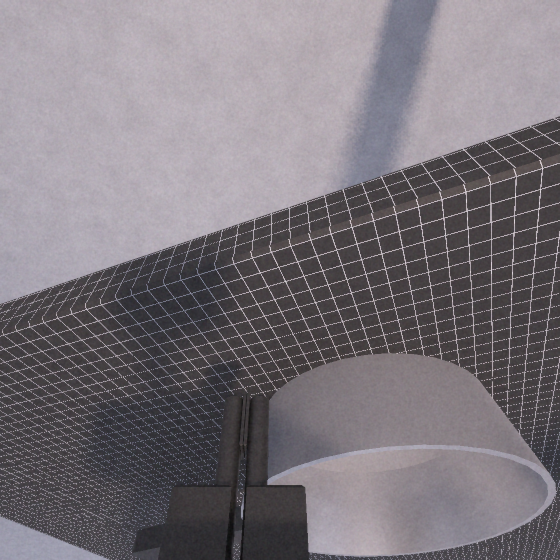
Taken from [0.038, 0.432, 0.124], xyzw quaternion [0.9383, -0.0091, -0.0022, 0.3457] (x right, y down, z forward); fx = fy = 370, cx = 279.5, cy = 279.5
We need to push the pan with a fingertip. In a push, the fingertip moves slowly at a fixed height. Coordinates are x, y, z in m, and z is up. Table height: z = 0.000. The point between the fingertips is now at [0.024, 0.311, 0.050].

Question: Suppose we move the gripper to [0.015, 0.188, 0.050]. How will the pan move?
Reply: It slides, and turns counterclockwise by about 20° (seen from above).
